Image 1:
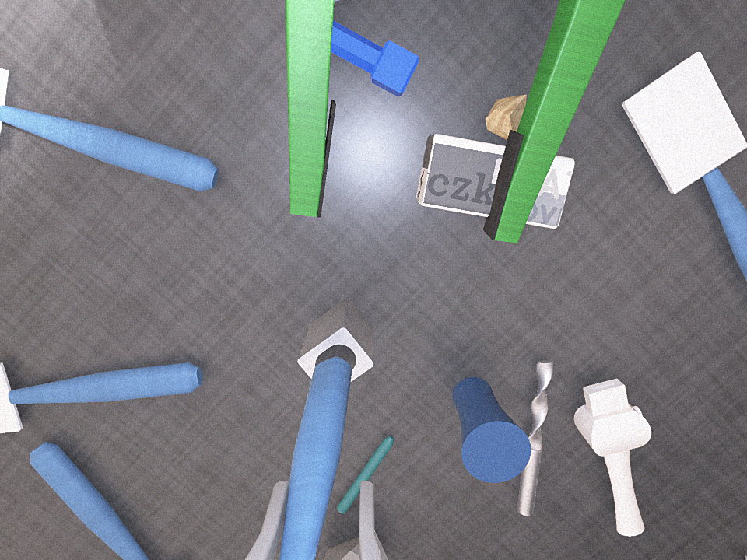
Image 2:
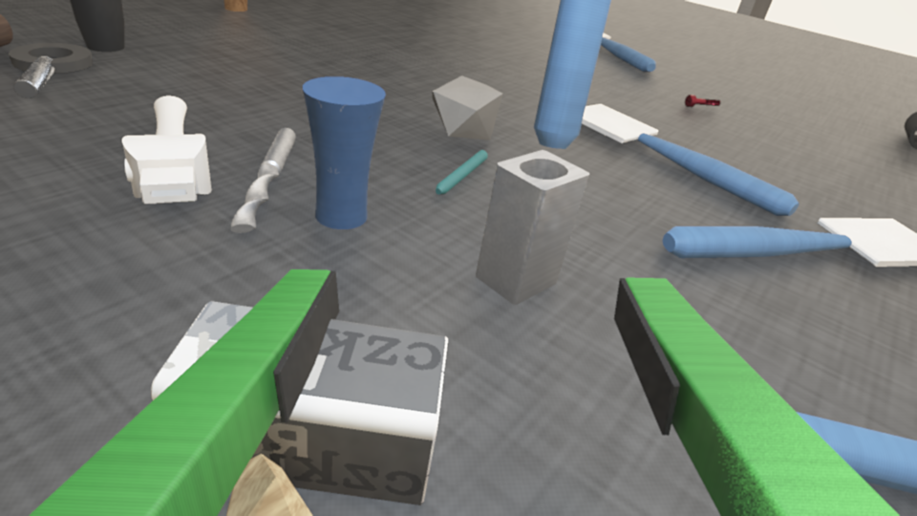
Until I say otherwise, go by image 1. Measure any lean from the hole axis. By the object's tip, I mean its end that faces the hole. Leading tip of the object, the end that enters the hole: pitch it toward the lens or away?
Away
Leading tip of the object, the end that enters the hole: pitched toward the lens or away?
Toward the lens
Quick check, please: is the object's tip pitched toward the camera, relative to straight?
Yes
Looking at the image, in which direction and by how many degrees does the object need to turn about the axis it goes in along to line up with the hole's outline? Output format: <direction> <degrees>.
counterclockwise 13.7
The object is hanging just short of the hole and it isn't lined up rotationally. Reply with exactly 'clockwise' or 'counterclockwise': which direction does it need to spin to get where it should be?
counterclockwise
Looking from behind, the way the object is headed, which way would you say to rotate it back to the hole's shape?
Counterclockwise.
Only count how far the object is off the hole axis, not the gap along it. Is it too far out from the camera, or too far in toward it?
Too far in toward the camera, 2.6 mm.
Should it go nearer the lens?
No
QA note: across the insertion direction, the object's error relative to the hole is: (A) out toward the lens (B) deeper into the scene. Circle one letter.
A
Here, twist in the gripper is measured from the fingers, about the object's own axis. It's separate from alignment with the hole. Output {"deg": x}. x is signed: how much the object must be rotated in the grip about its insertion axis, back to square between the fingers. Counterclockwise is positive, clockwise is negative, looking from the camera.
{"deg": -23.6}
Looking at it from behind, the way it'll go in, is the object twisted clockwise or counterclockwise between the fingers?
counterclockwise
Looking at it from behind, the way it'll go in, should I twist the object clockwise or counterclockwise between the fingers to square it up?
clockwise
